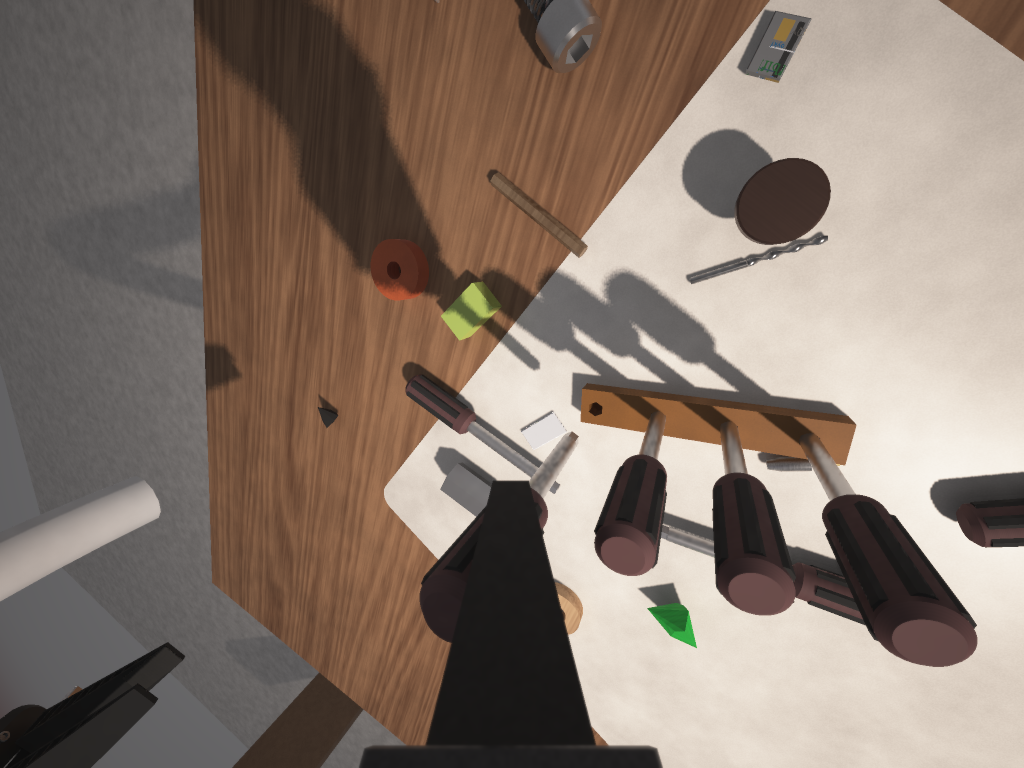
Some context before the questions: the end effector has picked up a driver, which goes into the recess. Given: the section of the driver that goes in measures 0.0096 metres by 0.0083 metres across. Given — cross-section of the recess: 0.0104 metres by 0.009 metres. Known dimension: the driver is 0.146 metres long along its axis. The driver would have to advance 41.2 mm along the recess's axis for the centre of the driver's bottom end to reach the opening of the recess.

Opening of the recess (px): (595, 409)
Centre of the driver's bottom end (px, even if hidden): (571, 438)
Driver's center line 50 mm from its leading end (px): (548, 472)
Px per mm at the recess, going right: 1.5
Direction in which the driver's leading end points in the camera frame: [0.36, -0.20, 0.91]
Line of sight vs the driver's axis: 23°
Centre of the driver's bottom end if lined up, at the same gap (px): (579, 432)
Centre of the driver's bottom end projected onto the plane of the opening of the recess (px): (588, 414)
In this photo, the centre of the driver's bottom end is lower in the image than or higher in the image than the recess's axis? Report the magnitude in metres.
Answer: Lower, 0.0047 m
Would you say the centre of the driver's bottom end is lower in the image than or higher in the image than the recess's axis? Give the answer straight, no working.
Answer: Lower
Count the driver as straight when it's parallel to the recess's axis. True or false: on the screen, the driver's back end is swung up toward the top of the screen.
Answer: True
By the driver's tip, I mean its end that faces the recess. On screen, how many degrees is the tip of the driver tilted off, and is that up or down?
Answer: 5°, down
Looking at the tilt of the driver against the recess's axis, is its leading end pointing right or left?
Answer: Left
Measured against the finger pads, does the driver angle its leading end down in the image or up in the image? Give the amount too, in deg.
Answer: Down, 5°
